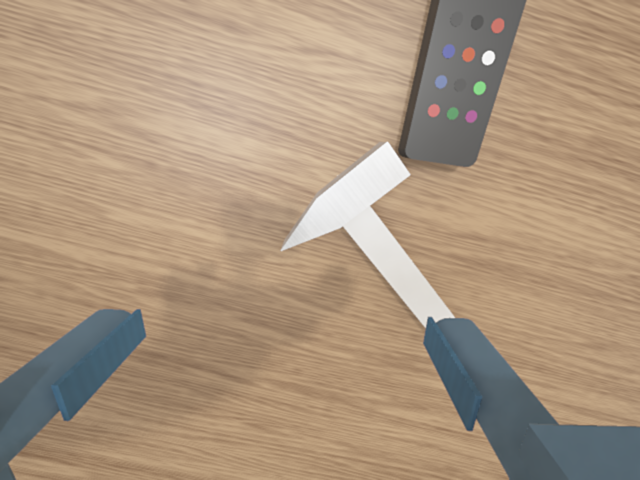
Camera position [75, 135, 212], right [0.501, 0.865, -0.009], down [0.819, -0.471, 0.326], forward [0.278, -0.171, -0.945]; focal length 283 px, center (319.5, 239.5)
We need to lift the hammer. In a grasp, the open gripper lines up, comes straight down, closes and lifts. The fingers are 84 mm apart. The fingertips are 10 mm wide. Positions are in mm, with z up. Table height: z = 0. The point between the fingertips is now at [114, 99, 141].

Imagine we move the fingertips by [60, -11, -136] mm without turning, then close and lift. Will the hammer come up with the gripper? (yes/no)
no

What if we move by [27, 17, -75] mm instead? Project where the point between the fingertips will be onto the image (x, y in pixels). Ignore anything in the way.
[351, 267]

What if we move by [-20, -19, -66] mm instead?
[248, 234]

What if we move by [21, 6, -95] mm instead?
[329, 254]

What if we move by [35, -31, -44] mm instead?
[281, 350]
